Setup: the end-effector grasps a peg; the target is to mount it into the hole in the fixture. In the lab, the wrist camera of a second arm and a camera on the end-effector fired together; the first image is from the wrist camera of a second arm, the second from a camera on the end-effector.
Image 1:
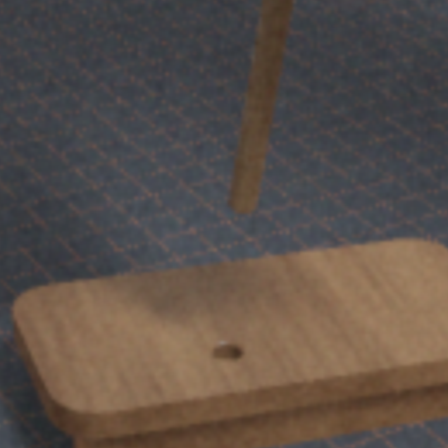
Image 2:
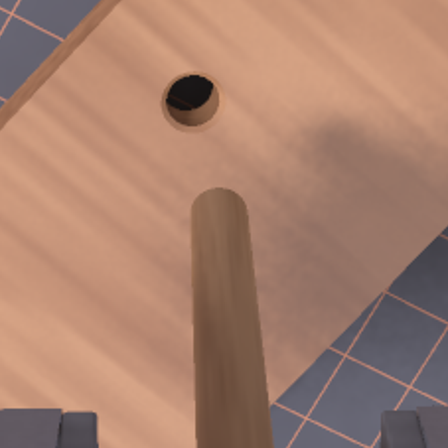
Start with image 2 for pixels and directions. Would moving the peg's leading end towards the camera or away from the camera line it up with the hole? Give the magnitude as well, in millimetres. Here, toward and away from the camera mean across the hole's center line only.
Away, 1 mm

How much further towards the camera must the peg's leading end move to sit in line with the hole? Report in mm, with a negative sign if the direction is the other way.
-1
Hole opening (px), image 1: (227, 350)
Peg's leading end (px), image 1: (241, 208)
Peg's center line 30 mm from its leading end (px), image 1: (269, 50)
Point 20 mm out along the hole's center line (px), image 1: (232, 255)
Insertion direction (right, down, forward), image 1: [-0.08, 0.83, 0.56]
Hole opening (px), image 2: (193, 102)
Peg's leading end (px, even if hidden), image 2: (218, 211)
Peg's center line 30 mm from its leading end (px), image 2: (230, 385)
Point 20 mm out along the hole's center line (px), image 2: (220, 173)
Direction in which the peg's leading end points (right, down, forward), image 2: [0.01, -0.23, 0.97]
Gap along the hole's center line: 30 mm
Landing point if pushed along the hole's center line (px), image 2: (178, 98)
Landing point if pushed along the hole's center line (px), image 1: (233, 354)
